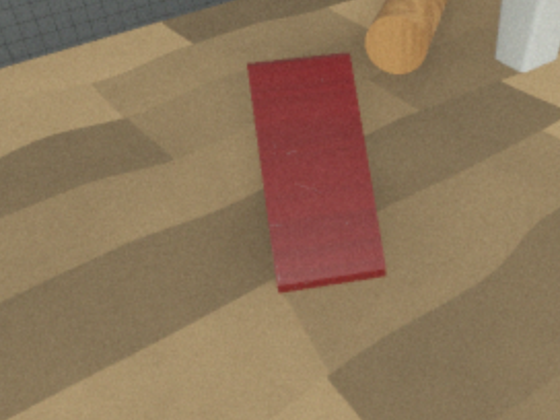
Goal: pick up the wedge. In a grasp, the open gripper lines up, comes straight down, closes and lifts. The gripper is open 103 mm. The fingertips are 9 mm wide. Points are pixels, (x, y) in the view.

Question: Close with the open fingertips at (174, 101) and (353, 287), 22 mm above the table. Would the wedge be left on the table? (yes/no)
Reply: yes
